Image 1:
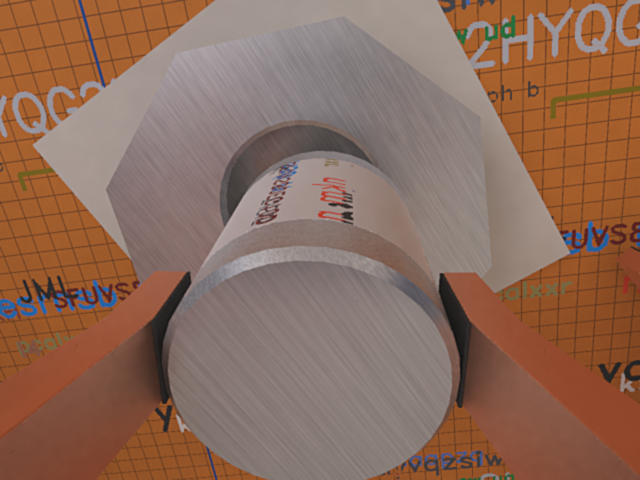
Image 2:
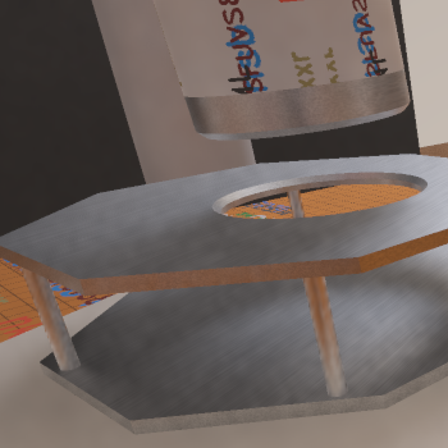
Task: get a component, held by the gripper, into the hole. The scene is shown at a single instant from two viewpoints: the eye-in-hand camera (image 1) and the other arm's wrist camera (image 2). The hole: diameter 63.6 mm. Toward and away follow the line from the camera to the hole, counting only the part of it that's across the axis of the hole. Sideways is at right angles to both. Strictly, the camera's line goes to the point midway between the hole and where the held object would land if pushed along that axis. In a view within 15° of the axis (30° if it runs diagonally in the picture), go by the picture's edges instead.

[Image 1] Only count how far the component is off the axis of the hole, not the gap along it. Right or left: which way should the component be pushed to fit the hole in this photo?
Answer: It should be pushed to the left.
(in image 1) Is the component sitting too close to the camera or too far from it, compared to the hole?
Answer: Too far
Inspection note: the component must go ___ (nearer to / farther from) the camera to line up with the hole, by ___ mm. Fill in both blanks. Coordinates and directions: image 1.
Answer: Nearer to, 3 mm
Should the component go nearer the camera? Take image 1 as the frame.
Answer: Yes
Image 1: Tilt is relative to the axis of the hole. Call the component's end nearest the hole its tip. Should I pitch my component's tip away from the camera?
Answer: Yes.
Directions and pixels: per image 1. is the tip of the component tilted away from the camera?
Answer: no
